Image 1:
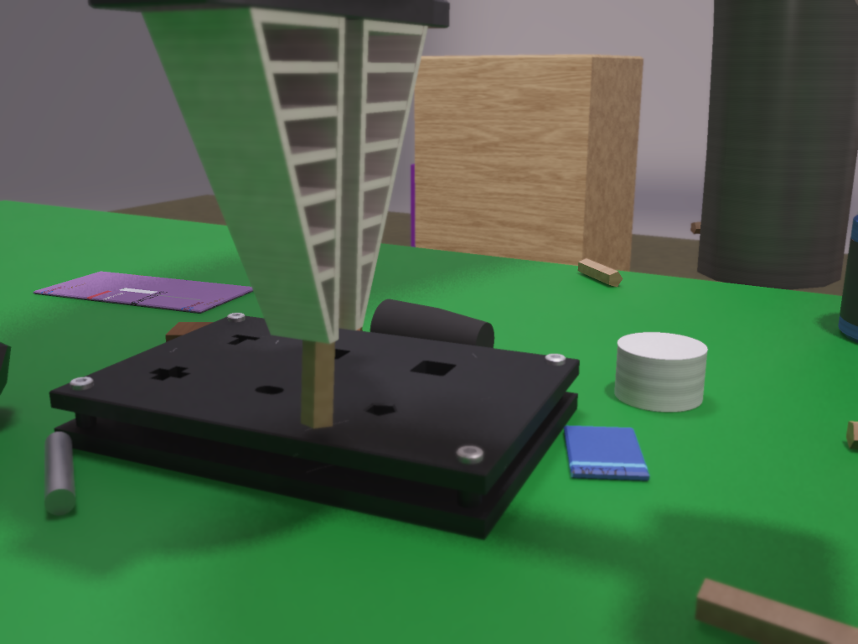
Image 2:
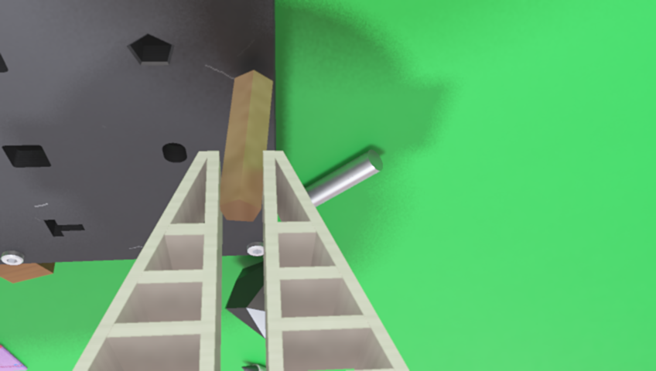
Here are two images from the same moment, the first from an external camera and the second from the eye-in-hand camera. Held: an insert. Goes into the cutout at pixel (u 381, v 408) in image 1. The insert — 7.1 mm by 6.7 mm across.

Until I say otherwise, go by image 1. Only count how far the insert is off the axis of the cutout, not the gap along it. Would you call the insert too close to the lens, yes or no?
Yes
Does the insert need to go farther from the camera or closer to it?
Farther from the camera, by 13 mm.
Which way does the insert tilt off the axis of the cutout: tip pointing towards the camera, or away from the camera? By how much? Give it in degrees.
4° towards
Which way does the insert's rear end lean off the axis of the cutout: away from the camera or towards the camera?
Away
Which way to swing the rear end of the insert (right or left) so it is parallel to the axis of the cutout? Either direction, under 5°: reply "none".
none
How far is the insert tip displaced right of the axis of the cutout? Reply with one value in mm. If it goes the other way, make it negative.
-14
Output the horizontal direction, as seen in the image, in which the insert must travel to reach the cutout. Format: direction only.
right
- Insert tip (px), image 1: (317, 423)
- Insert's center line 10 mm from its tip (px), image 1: (319, 379)
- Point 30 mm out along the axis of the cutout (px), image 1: (378, 285)
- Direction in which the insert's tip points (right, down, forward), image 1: [-0.05, 0.98, 0.21]
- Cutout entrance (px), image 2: (151, 51)
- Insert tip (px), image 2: (253, 83)
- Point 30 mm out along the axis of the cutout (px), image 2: (138, 192)
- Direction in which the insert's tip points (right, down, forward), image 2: [0.02, -0.83, 0.56]
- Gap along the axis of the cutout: 2 mm
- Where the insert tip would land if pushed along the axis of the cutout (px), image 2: (253, 74)
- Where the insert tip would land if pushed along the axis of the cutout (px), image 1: (318, 433)
